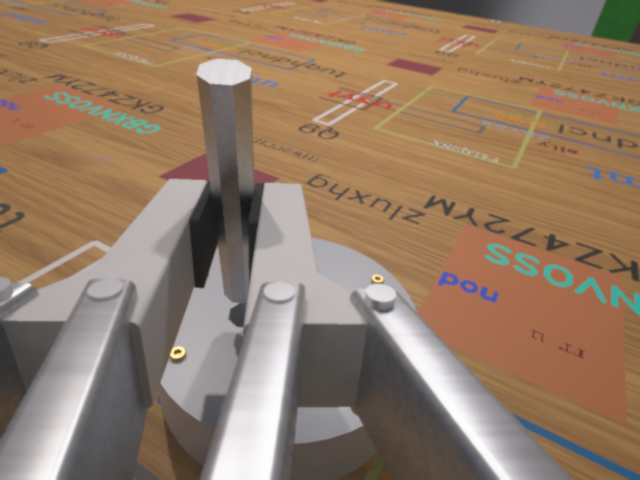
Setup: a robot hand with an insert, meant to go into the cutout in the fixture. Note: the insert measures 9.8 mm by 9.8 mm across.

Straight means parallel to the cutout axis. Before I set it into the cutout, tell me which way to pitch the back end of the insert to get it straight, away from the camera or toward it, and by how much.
Away from the camera by 11°
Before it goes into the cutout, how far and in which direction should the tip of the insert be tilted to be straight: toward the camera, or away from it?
11° toward the camera
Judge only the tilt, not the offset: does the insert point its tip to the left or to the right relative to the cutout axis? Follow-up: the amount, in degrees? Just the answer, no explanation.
Right, 1°
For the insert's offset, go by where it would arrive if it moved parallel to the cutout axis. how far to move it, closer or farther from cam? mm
farther, 1.6 mm
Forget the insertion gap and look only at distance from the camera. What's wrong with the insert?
Too close to the camera.
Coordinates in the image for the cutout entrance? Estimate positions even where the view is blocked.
[246, 314]
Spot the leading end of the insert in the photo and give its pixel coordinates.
[240, 289]
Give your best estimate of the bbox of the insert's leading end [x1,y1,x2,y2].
[224, 276, 257, 302]
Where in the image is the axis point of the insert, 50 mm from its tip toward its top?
[231, 160]
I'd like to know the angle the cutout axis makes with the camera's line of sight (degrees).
43°
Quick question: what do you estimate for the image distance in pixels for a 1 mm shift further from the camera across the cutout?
2.2
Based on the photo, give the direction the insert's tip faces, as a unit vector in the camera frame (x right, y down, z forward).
[-0.10, 0.67, 0.73]
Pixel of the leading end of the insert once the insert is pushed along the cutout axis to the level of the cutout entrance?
[242, 318]
